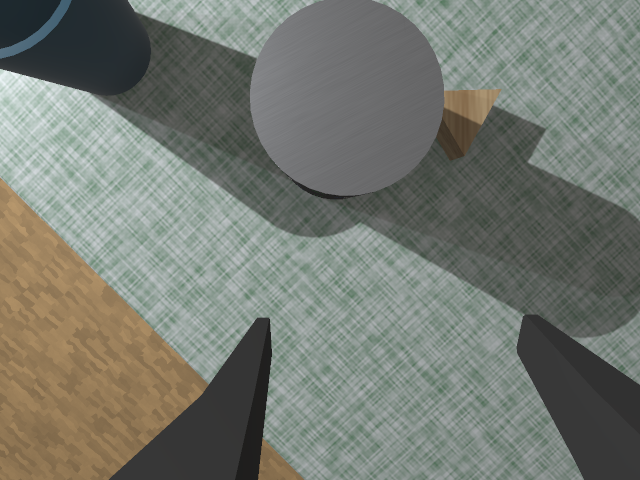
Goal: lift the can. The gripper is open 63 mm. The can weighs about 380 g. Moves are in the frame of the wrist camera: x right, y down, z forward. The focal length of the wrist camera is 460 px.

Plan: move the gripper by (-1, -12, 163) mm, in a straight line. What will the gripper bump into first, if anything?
Nothing

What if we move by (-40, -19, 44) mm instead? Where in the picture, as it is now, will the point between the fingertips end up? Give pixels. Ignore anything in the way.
(259, 253)

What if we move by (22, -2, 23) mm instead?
(456, 312)

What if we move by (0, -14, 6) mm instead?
(391, 276)

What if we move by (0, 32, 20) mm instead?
(384, 428)

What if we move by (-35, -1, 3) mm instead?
(260, 328)

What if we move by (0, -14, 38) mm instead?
(376, 269)

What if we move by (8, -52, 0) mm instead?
(428, 128)
